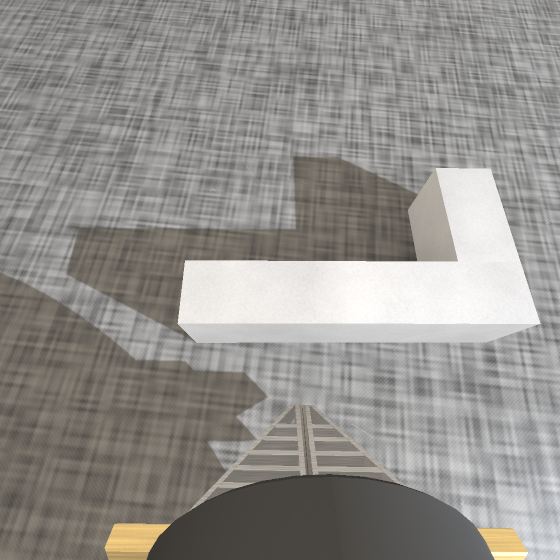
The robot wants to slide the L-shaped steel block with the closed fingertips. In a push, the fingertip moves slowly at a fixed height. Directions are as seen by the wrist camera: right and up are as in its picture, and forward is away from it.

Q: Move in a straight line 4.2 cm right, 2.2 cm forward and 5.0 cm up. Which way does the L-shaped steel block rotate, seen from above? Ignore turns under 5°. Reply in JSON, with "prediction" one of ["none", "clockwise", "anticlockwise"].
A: {"prediction": "none"}
